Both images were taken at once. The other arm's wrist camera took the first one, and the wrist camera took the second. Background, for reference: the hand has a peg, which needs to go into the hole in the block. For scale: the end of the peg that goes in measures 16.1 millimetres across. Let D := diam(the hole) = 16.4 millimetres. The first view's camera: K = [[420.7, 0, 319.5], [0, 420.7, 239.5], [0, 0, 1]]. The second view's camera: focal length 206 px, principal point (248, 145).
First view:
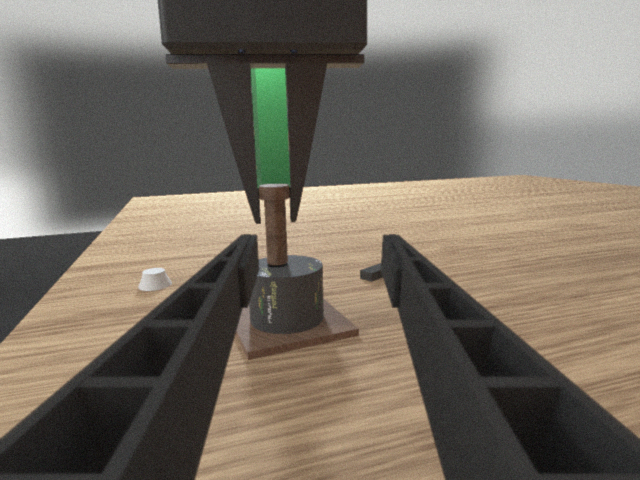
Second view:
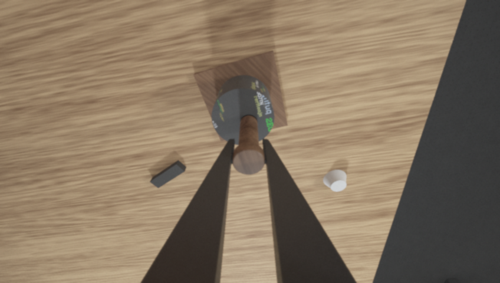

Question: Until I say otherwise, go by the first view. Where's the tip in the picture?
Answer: (277, 261)
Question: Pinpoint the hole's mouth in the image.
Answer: (277, 264)
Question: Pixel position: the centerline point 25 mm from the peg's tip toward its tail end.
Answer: (276, 230)
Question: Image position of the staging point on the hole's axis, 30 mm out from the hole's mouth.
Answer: (275, 226)
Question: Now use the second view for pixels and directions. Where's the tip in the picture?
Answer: (248, 123)
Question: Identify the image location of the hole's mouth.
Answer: (248, 122)
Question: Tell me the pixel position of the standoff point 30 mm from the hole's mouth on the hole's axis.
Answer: (248, 139)
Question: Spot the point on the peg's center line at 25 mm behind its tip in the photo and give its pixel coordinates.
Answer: (248, 137)
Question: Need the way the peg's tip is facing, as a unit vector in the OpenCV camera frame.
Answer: [0.00, -0.55, 0.84]
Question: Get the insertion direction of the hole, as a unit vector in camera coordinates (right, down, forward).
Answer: [0.00, -0.55, 0.84]
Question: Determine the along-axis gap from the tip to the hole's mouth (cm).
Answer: 0.21
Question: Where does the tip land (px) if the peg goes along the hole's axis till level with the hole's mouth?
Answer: (248, 122)
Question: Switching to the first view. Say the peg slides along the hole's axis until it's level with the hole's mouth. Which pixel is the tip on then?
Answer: (277, 264)
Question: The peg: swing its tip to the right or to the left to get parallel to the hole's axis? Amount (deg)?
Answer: 0°
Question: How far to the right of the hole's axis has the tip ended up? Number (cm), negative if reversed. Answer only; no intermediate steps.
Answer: 0.00
